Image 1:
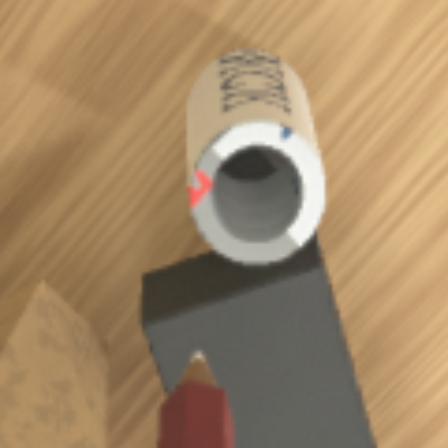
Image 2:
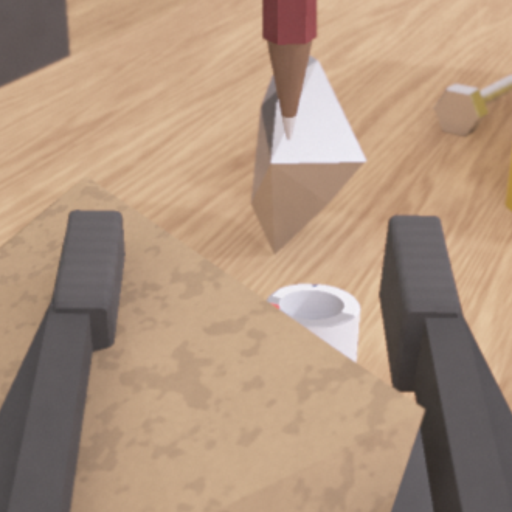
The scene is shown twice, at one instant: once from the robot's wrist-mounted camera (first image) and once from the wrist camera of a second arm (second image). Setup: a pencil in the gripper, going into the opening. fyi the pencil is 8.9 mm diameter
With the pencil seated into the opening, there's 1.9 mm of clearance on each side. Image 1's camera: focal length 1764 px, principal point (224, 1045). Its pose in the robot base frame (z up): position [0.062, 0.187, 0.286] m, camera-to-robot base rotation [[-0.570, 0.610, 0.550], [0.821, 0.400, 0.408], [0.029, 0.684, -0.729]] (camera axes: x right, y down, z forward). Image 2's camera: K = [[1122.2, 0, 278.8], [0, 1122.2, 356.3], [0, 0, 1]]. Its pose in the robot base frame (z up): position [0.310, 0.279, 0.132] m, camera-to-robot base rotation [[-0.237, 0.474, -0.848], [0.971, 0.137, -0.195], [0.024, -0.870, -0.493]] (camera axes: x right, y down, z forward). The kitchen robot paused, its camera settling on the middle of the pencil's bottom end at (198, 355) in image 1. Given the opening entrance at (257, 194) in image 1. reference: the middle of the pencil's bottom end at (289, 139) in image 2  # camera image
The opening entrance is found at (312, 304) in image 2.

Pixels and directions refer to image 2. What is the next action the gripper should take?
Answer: Shift the pencil 5.2 mm right and 10.0 mm to the far side. Then guide it straight in.
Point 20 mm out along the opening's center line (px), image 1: (264, 247)
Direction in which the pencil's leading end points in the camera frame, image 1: [0.00, -0.69, 0.73]
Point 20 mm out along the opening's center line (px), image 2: (316, 207)
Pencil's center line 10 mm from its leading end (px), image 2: (289, 81)
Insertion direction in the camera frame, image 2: [-0.02, 0.87, 0.49]
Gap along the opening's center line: 36.0 mm
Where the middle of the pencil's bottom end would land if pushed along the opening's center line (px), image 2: (283, 327)
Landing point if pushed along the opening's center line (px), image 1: (193, 250)
